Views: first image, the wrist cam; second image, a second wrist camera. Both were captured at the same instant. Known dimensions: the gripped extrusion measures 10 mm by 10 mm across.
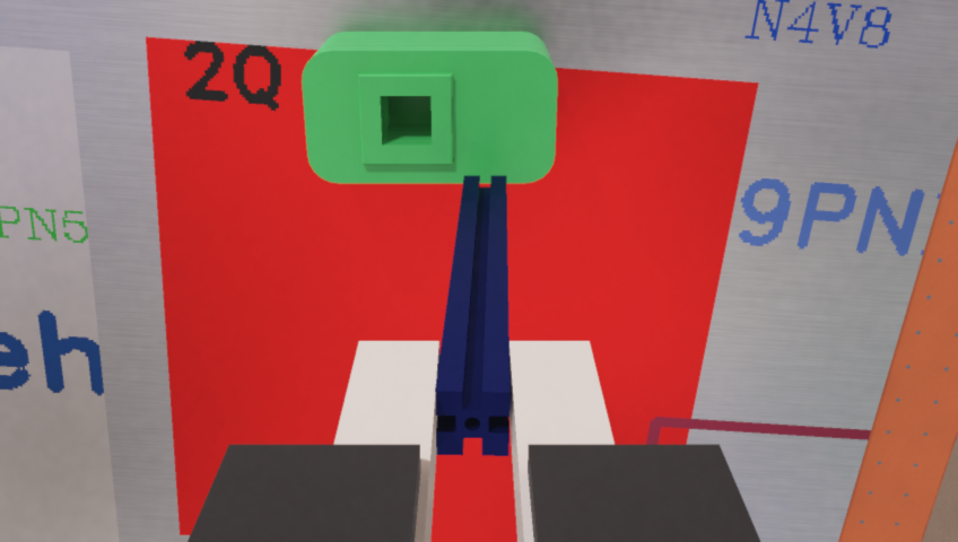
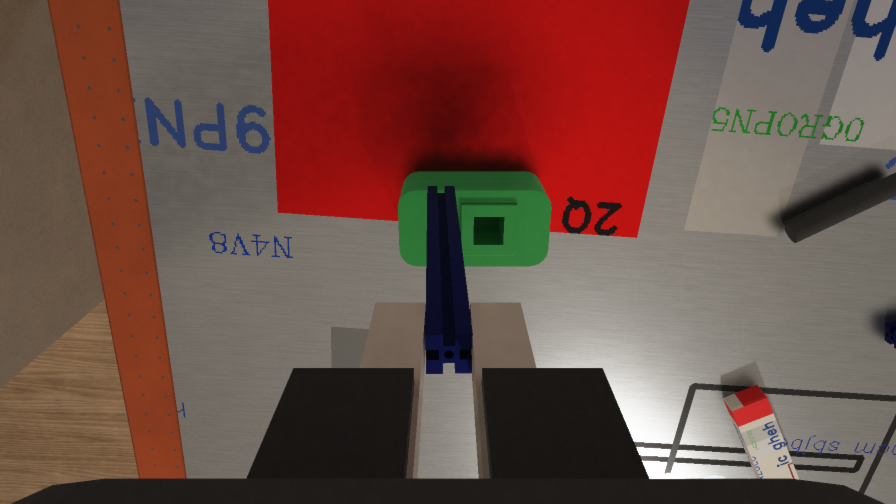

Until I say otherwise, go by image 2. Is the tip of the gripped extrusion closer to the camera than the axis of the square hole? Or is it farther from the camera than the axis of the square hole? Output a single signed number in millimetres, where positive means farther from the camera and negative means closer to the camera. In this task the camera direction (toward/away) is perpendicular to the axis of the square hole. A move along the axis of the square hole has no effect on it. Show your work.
Image 2: tip at (440, 198), square hole at (488, 231)
Image 1: tip at (485, 195), square hole at (406, 120)
Let g be the gap along the axis, d the offset away from image 2's camera, and s the offset to the right in image 2
s ≈ -17.3 mm
In image 2 it looks -15.1 mm out along the axis: 0.37 g + 0.92 d + 0.1 s = -15.1
In image 1 it looks 11.8 mm out along the axis: 0.26 g - 0.9 d + 0.36 s = 11.8
Solving: g = 8.0 mm, d = -17.7 mm
Final answer: -17.7

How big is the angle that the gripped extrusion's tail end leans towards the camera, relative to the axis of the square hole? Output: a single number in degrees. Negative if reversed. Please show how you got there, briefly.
Tip at (440, 198)
50 mm back along its center line: (443, 255)
If it were straight, that would be at (439, 251)
The difference has a component of 4.1 px farther from the camera
At about 3.13 px/mm, that's 4.1 / 3.13 = 1.3 mm
Its tail end leans asin(1.3 / 50) = 1° that way, so its tip points closer to the camera
Final answer: -1

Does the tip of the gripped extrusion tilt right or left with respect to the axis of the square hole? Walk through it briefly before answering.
Tip at (440, 198)
50 mm back along its center line: (443, 255)
If it were straight, that would be at (439, 251)
The difference has a component of 4.5 px right
At about 3.41 px/mm, that's 4.5 / 3.41 = 1.3 mm
Its tail end leans asin(1.3 / 50) = 1° that way, so its tip points left
Final answer: Left

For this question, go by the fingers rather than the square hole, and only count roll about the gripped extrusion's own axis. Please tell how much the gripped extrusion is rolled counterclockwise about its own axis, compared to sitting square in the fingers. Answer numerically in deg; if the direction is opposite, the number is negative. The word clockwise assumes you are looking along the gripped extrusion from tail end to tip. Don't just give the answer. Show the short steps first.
Across its tip, its midline runs from (427, 198) to (454, 198)
Square in the fingers, that would run from (427, 198) to (454, 198)
So it's rolled about 0°
Final answer: 0
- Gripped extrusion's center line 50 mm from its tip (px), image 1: (480, 278)
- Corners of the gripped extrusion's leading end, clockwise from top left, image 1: (464, 175), (506, 175), (506, 215), (464, 215)
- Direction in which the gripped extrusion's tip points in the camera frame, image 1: [0.03, -0.37, 0.93]
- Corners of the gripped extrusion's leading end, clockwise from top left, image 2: (427, 186), (454, 185), (454, 211), (427, 211)
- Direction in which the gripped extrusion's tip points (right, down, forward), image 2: [-0.03, -0.42, 0.91]
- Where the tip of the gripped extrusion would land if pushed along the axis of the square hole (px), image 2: (441, 192)
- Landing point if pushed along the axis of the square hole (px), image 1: (484, 185)
